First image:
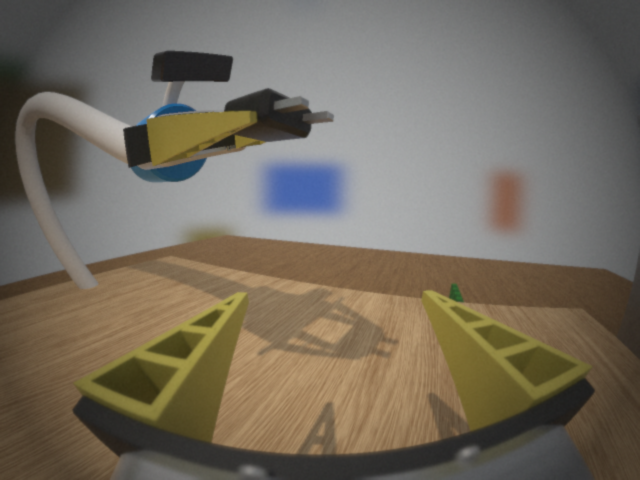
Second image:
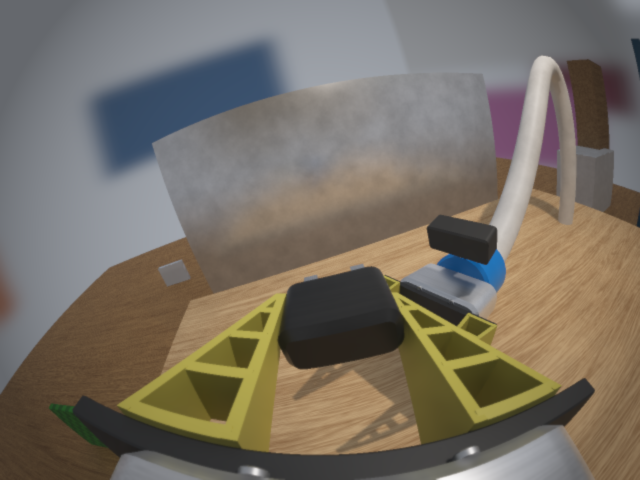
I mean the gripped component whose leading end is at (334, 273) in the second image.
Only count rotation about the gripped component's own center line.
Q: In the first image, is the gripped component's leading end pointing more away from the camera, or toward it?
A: Toward

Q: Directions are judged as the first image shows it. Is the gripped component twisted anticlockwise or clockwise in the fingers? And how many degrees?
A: Clockwise, 15°

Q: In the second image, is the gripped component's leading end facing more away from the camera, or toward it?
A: Away

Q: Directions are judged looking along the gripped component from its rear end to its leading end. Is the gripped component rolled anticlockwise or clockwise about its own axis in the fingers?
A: Anticlockwise
